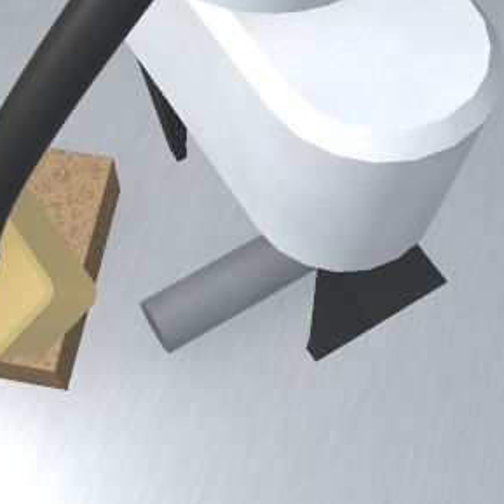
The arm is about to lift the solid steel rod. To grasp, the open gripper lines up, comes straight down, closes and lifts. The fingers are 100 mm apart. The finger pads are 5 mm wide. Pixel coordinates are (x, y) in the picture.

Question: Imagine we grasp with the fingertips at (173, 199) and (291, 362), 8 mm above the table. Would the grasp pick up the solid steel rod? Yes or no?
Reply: Yes
